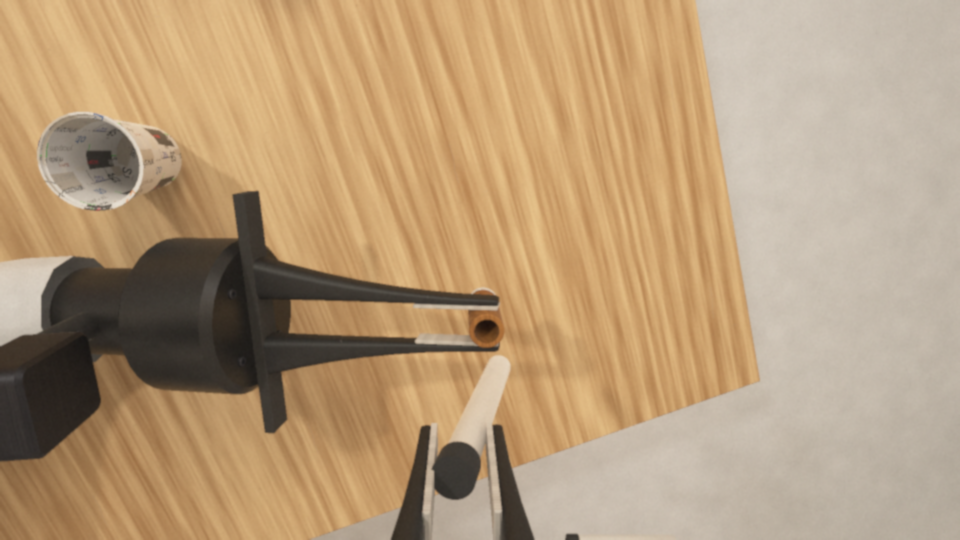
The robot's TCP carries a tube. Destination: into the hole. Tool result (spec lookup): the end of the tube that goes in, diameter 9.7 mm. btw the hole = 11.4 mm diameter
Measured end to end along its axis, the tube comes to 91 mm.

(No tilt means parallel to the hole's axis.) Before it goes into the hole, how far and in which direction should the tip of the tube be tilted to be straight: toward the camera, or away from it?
7° toward the camera

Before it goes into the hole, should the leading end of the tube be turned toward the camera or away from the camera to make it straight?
toward

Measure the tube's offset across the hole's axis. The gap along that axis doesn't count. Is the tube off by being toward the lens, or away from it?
Away from the lens, 7.0 mm.

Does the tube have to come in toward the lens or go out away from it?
in

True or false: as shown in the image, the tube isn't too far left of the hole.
True

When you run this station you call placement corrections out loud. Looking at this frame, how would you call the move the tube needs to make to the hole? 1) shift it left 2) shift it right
1

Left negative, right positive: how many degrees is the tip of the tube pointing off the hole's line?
10°

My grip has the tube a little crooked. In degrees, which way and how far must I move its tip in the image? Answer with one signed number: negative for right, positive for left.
10°
